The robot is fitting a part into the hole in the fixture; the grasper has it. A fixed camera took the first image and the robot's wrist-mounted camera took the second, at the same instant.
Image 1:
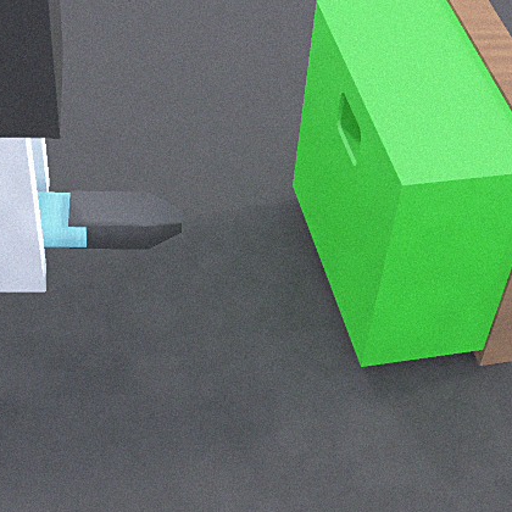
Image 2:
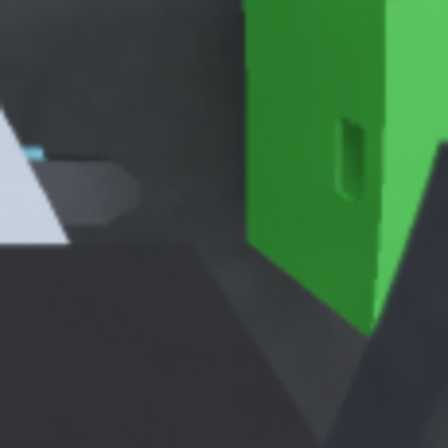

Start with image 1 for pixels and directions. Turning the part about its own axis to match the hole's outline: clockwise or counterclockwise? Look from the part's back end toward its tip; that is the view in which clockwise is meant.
Clockwise
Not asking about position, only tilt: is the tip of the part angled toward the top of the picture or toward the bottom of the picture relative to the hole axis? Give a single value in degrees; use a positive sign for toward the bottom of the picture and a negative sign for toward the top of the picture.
7
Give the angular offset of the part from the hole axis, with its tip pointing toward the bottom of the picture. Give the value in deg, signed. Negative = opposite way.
7
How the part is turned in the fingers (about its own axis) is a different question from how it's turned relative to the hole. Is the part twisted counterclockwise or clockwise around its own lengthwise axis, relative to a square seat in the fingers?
Counterclockwise
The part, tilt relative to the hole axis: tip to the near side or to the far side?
Near side
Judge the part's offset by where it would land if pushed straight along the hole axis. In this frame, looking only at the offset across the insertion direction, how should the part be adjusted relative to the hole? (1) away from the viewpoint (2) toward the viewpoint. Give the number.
2
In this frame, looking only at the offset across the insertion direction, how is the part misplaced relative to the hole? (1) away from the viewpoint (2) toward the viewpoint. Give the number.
1
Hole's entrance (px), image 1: (348, 129)
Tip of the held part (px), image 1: (181, 220)
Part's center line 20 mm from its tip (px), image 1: (67, 219)
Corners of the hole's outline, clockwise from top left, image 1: (342, 92), (360, 133), (354, 165), (337, 124)
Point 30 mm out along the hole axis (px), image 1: (181, 144)
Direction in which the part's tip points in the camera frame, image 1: [0.99, 0.00, 0.13]
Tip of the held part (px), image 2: (137, 190)
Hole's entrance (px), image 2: (349, 161)
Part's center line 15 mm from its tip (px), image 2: (47, 190)
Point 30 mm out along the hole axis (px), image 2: (174, 195)
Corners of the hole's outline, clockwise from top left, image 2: (338, 119), (363, 130), (360, 204), (337, 190)
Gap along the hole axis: 30 mm
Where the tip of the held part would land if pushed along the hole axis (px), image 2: (304, 158)
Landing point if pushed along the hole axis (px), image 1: (343, 203)
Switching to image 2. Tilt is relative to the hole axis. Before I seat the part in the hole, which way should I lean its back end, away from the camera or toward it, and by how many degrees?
Away from the camera, by 4 degrees.
